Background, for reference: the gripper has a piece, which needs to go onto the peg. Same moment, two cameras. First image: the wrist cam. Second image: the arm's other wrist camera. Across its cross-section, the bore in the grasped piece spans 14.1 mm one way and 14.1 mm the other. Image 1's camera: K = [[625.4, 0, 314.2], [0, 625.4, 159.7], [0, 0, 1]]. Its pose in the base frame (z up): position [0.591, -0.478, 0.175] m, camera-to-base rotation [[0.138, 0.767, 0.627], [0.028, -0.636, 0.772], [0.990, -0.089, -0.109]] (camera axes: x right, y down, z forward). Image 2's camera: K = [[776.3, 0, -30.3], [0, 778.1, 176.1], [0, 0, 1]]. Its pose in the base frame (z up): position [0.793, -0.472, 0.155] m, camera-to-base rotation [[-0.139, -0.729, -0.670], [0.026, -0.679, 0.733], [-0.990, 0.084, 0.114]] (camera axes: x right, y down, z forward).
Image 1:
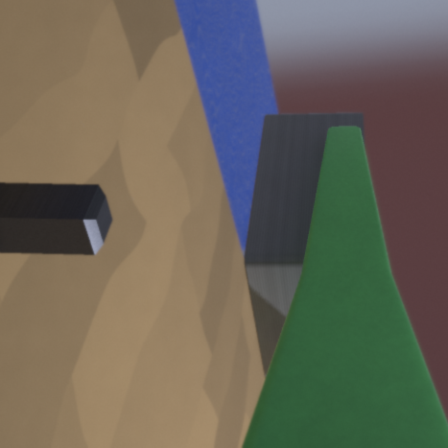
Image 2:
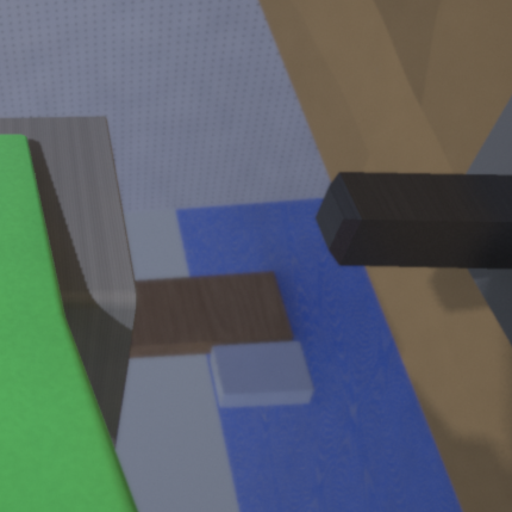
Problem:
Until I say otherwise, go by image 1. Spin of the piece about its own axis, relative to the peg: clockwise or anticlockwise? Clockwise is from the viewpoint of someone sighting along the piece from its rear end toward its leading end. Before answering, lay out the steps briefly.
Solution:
Across its leading end, its midline runs from [256, 332] to [273, 180]
Matched to the peg, that would run from [255, 330] to [273, 182]
So it's rolled about 2° anticlockwise
Final answer: Anticlockwise
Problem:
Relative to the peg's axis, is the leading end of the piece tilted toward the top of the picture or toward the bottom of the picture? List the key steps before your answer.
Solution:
Leading end at [265, 247]
10 mm back along its center line: [312, 247]
If it were straight, that would be at [312, 248]
The difference has a component of 1.4 px toward the top of the picture
At about 4.72 px/mm, that's 1.4 / 4.72 = 0.3 mm
Its rear end leans asin(0.3 / 10) = 2° that way, so its leading end points toward the bottom of the picture
Final answer: Down
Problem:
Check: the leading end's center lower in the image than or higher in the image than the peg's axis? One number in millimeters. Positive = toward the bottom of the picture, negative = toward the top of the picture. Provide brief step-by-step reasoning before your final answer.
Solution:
Leading end at [265, 247], peg at [104, 219]
Gap along the axis ≈ 39.2 mm
Pushed straight on, it lands at [84, 243]
Its miss has a component of 24.5 px toward the bottom of the picture
Scale that way ≈ 4.47 px/mm
Offset = 24.5 / 4.47 = 5.5 mm
Final answer: 5.5
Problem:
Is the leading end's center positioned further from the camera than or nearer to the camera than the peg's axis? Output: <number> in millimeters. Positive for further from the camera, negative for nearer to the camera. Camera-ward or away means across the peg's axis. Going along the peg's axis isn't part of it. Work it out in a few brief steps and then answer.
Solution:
Image 1: leading end at [265, 247], peg at [104, 219]
Image 2: leading end at [109, 284], peg at [328, 218]
Let g be the gap along the axis, d the offset away from image 1's camera, and s the offset downward in image 1
s ≈ 5.5 mm
In image 1 it looks 33.0 mm out along the axis: 0.94 g + 0.33 d - 0.01 s = 33.0
In image 2 it looks 11.9 mm across the axis (down is positive): -1.0 d + 0.03 s = 11.9
Solving: g = 39.3 mm, d = -11.7 mm
Final answer: -11.7
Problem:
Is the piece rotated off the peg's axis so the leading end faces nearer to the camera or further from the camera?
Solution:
Further
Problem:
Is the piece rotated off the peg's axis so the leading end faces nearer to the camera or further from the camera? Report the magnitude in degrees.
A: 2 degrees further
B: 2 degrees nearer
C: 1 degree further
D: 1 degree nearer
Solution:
A
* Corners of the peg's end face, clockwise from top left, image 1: [106, 195], [112, 219], [103, 243], [96, 219]
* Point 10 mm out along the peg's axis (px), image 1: [147, 220]
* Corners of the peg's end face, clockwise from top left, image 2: [328, 186], [343, 218], [328, 250], [314, 217]
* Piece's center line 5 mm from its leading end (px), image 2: [80, 284]
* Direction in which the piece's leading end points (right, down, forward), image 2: [1.00, -0.01, -0.05]
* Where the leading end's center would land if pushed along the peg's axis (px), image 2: [341, 289]
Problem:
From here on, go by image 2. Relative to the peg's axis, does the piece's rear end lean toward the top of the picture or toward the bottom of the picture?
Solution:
Down
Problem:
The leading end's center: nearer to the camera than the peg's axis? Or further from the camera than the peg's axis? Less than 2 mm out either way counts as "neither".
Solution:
Nearer
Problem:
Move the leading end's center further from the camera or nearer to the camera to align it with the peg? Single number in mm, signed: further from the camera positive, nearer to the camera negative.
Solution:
4.6
